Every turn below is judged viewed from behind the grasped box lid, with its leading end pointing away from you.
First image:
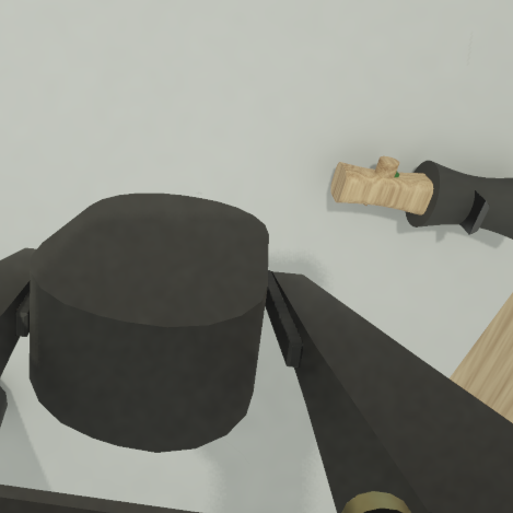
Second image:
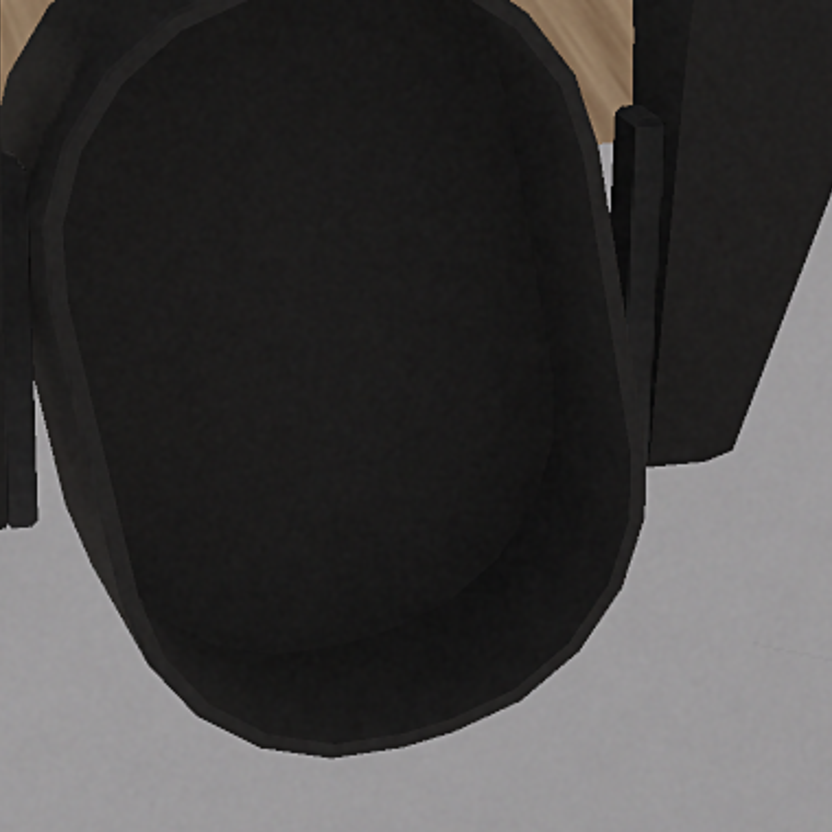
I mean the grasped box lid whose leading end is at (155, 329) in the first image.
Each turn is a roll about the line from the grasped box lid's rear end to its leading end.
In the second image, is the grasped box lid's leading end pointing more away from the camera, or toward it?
Toward

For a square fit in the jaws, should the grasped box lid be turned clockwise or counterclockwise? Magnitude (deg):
Counterclockwise, 12 degrees
